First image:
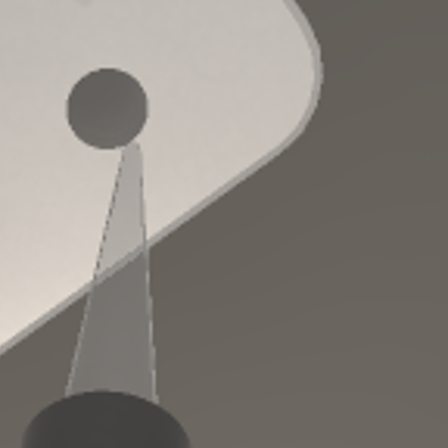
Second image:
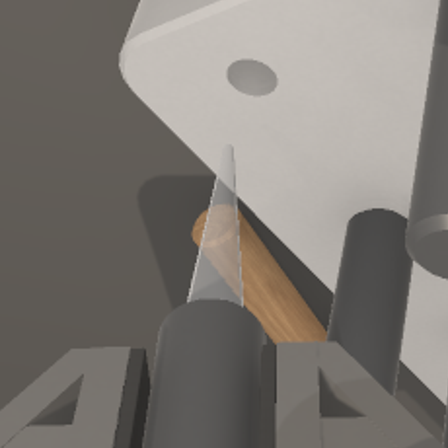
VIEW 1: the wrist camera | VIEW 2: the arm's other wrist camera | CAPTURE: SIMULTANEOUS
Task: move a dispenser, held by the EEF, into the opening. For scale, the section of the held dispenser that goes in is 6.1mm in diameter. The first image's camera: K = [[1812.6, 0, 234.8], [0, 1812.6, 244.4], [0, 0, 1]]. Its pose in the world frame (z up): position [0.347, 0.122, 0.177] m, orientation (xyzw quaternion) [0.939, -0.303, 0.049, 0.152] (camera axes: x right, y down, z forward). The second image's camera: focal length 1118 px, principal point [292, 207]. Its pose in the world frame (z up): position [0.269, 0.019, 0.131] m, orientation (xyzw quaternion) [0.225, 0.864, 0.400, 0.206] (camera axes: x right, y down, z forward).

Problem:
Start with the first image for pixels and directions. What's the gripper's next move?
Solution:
Swing the dispenser's back end 10 deg to the right and 19 deg toward the top of the picture, pivoting on its leading end. Move the dispenser 0.6 mm toward the top of the picture. Then slide it straight in.
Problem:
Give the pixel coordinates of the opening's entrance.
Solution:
[107, 109]
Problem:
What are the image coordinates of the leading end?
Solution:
[132, 147]
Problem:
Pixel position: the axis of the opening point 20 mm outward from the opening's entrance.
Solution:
[141, 162]
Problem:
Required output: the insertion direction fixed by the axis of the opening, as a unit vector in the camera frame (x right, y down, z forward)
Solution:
[-0.18, -0.26, 0.95]
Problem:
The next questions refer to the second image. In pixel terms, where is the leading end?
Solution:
[228, 148]
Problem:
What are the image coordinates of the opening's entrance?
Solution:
[252, 78]
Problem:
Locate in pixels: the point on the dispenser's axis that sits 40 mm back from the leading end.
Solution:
[209, 378]
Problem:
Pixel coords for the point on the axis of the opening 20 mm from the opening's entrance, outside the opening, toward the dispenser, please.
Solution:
[217, 201]
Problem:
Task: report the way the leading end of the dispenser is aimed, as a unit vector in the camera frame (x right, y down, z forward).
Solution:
[0.00, -0.56, 0.83]
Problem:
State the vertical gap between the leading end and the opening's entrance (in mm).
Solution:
12.4 mm
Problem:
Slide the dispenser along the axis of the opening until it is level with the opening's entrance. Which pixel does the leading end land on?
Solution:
[249, 74]
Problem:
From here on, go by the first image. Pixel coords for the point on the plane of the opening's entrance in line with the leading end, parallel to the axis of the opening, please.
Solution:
[112, 116]
